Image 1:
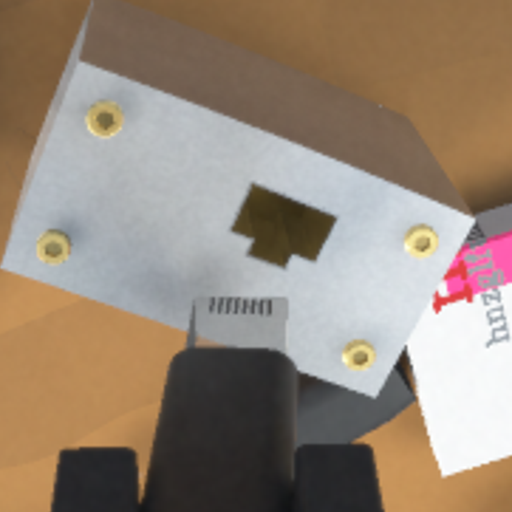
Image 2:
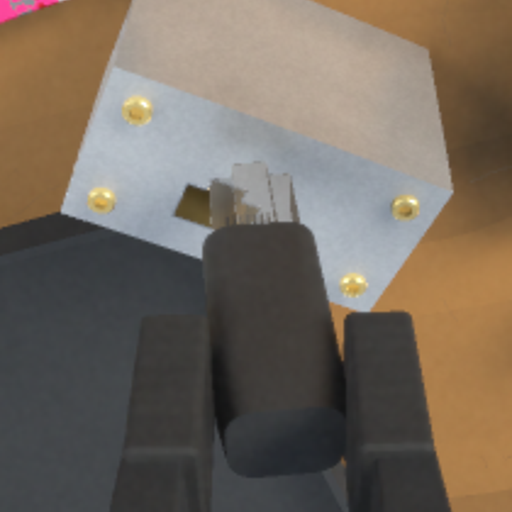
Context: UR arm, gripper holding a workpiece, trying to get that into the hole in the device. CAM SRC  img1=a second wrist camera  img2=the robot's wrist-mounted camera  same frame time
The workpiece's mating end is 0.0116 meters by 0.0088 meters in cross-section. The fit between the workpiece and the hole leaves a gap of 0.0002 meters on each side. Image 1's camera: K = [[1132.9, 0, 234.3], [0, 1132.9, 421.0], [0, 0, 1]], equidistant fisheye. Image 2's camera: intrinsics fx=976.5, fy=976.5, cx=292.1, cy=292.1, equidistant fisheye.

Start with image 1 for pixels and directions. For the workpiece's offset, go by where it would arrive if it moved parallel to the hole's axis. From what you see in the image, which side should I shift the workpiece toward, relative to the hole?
The right
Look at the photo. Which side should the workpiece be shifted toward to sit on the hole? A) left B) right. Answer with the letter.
B
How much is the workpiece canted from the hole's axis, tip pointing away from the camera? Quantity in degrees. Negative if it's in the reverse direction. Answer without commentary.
-3
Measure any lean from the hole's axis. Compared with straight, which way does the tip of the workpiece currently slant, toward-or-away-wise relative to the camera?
Toward the camera
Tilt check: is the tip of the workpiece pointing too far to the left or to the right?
right
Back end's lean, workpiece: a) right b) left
b
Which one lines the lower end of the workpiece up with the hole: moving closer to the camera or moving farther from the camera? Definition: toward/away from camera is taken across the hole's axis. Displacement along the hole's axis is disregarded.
closer
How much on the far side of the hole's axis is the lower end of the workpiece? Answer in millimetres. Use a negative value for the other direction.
8.3
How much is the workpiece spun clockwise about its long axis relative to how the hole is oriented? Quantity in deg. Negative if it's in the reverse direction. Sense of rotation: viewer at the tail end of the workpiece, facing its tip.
-24
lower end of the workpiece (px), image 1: (242, 319)
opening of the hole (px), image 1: (284, 223)
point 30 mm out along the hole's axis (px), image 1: (314, 336)
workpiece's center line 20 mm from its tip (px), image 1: (230, 415)
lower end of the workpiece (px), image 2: (249, 194)
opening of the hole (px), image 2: (216, 211)
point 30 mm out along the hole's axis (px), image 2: (198, 355)
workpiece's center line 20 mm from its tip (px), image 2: (262, 282)
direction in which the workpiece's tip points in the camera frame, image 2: [-0.12, -0.64, 0.76]
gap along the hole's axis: 7.5 mm
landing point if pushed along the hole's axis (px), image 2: (252, 163)
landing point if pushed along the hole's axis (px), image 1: (237, 292)
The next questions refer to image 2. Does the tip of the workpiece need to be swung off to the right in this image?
Yes.
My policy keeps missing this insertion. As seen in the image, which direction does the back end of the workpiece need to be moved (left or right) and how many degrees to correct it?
Left, 7 degrees
